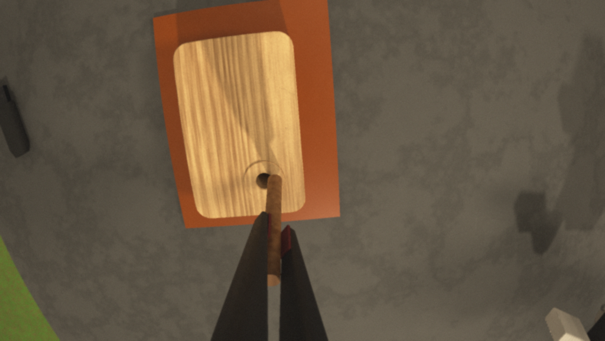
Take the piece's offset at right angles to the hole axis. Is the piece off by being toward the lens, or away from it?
Toward the lens, 2.8 mm.

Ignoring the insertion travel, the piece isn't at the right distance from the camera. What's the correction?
Move it farther from the camera.

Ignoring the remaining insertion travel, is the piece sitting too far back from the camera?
No.

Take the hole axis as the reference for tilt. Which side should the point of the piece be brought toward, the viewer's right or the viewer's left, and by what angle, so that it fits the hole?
The viewer's right, 2°

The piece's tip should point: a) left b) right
b

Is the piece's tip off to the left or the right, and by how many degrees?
The left, 2°

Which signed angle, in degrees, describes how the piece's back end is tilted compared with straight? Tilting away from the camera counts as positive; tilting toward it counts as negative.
+16°

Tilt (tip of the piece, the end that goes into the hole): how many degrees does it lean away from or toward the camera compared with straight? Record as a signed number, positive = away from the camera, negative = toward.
-16°

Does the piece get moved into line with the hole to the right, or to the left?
left
